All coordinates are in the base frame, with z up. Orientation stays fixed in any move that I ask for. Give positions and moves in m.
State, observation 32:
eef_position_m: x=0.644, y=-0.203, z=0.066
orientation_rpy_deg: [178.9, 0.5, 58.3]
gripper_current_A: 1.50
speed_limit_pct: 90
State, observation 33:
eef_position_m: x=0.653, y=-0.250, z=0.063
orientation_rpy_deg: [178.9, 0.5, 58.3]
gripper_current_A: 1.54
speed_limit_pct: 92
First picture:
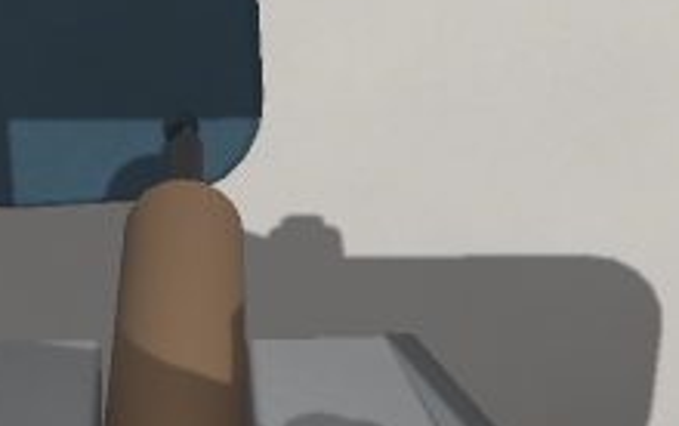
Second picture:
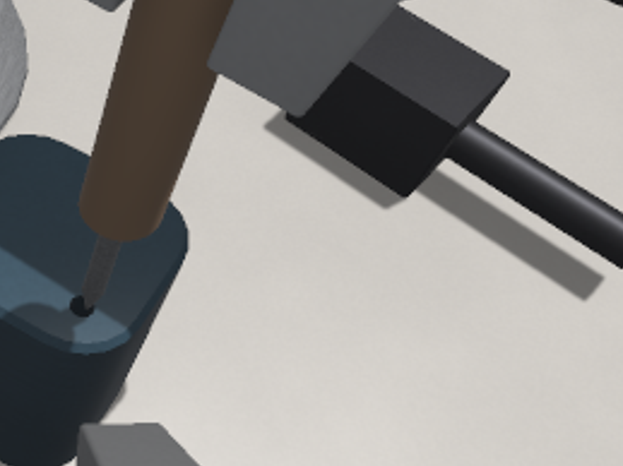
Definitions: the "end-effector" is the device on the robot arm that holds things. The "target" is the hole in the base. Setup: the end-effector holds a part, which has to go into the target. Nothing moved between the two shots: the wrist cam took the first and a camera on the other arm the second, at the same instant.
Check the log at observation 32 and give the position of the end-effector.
x=0.644, y=-0.203, z=0.066
